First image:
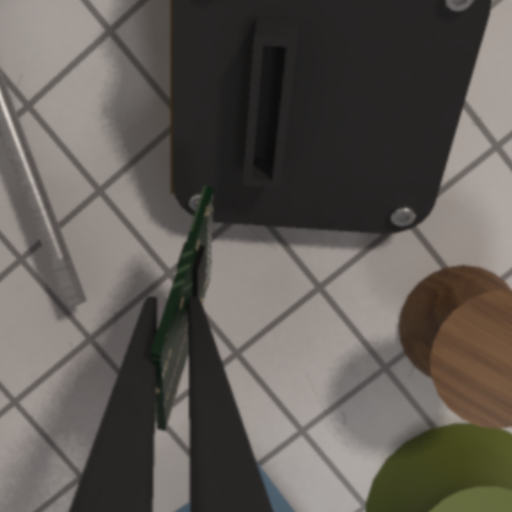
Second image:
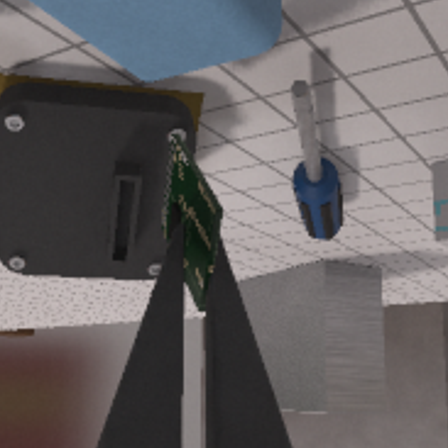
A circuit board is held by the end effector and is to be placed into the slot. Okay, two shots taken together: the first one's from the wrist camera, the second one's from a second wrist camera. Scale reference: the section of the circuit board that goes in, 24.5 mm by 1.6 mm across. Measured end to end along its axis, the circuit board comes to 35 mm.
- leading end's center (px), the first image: (208, 233)
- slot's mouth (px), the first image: (268, 117)
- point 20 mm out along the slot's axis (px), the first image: (264, 194)
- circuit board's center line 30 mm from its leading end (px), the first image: (165, 371)
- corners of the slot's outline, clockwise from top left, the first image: (263, 45), (286, 46), (272, 180), (251, 179)
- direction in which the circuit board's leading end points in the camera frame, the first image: [0.24, -0.82, 0.52]
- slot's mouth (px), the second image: (123, 222)
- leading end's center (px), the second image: (169, 181)
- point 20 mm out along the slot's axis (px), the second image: (125, 274)
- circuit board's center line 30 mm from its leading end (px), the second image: (204, 251)
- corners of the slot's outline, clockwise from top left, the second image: (120, 180), (135, 181), (126, 261), (112, 260)
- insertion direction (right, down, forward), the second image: [-0.11, -0.67, 0.73]
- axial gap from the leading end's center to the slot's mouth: 8.1 mm
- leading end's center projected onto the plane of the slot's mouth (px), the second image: (167, 162)
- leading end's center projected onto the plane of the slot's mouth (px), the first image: (211, 203)
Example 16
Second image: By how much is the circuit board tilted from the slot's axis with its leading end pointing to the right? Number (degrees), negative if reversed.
-10
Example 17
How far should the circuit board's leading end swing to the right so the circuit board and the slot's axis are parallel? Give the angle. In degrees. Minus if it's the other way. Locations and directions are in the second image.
10
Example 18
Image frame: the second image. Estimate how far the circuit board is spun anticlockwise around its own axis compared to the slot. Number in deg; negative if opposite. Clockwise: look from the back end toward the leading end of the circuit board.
0
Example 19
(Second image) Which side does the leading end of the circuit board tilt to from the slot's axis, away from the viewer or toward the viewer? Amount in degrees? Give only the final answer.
away, 6°
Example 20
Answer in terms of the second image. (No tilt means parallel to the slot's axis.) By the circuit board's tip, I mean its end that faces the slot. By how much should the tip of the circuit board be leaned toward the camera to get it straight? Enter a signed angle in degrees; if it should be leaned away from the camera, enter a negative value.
6°
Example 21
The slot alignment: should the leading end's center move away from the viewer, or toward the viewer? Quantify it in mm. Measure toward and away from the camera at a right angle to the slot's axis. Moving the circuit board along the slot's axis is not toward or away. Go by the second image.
away, 17.9 mm
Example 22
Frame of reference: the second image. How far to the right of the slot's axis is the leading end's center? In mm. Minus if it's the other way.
12.0
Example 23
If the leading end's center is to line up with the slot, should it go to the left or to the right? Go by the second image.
left
